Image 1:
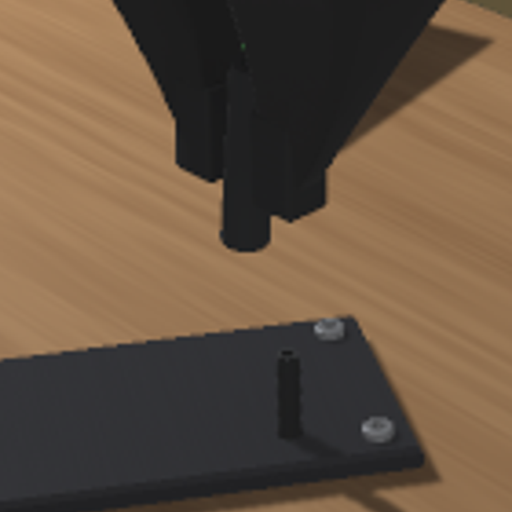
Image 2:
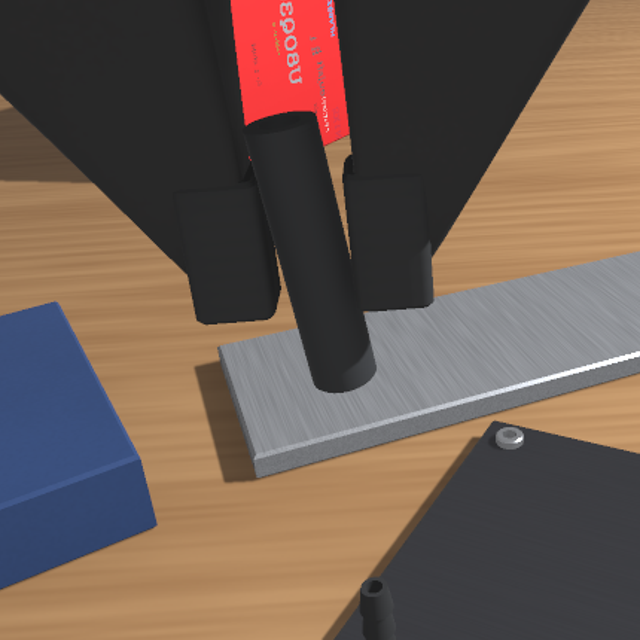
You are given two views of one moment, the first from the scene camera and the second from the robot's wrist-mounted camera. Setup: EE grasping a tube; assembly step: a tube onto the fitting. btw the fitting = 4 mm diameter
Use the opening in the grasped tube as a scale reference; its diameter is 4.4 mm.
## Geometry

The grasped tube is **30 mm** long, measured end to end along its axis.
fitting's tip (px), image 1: (287,354)
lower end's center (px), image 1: (244,240)
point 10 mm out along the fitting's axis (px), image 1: (286,295)
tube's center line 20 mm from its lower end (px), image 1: (252,121)
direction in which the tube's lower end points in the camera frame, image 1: [-0.03, 0.91, 0.41]
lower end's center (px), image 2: (345,376)
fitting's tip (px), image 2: (374,586)
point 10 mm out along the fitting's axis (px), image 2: (365,519)
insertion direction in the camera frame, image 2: [0.05, 0.90, 0.43]
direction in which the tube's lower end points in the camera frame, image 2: [0.16, 0.88, 0.44]
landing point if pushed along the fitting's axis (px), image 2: (364,534)
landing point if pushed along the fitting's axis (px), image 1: (249,378)
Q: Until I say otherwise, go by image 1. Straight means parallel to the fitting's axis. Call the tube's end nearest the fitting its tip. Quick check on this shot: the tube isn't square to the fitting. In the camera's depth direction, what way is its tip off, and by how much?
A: Away from the camera, 5°
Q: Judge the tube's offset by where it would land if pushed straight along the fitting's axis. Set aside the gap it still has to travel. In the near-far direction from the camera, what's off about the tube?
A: It's too near the camera.
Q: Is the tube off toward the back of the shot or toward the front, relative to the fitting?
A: Toward the front
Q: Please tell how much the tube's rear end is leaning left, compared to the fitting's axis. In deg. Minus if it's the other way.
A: -4
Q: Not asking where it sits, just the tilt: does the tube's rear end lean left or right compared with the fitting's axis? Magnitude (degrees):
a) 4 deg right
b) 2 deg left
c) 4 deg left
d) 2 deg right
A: a
